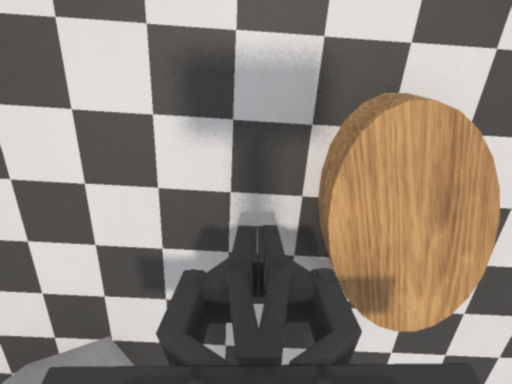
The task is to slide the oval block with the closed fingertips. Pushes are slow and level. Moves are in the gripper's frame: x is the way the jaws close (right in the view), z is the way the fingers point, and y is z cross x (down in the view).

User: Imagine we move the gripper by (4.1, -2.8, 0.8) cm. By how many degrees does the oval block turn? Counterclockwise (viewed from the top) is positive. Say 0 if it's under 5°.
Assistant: -21

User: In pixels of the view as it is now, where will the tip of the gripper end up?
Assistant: (360, 179)

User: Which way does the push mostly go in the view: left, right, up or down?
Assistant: right
